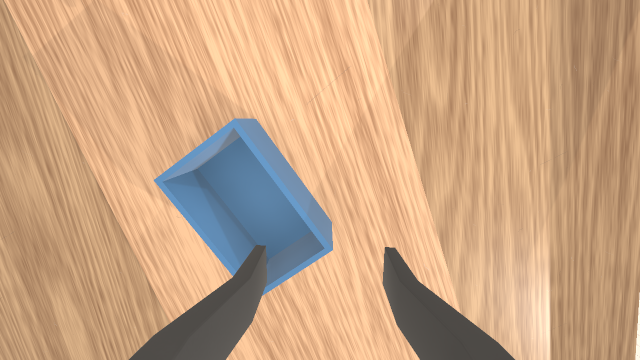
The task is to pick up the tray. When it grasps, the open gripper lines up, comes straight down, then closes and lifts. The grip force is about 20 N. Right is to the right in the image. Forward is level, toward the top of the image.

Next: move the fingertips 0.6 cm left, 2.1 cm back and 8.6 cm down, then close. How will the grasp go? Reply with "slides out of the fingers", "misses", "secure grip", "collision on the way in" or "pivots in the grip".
secure grip
